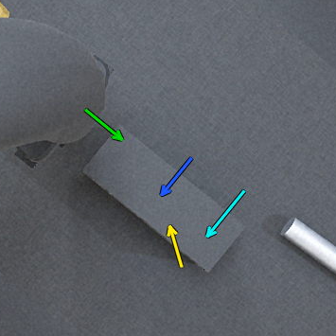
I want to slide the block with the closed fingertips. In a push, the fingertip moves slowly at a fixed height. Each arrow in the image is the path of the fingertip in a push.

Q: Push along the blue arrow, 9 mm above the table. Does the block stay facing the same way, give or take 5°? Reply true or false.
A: true
